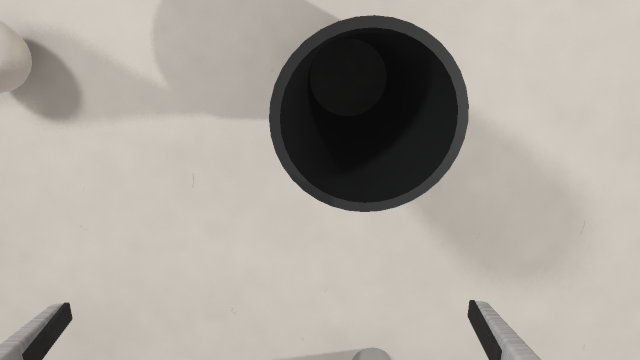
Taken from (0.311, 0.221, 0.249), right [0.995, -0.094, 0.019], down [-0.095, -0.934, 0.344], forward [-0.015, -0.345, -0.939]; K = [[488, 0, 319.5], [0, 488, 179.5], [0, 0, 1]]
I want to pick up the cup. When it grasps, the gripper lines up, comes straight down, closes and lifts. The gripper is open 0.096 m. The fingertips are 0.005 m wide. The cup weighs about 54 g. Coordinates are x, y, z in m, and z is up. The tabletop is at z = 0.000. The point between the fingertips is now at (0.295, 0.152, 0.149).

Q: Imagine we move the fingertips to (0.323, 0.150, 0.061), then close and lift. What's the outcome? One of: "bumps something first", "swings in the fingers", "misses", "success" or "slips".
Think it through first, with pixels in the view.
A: Open fingertips: (238, 179) and (471, 179)
Their height above the table: 0.061 m
Way in: clear.
The fingers overlap it by 0.034 m from their tips.
They meet a corner or a slope.
That's too steep for friction to hold.
Answer: slips

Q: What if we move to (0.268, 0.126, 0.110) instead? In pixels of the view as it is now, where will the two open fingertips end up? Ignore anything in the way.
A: (67, 314) and (353, 312)

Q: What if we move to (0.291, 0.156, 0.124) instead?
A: (95, 248) and (429, 247)

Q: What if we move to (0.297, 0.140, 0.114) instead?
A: (139, 276) and (441, 274)
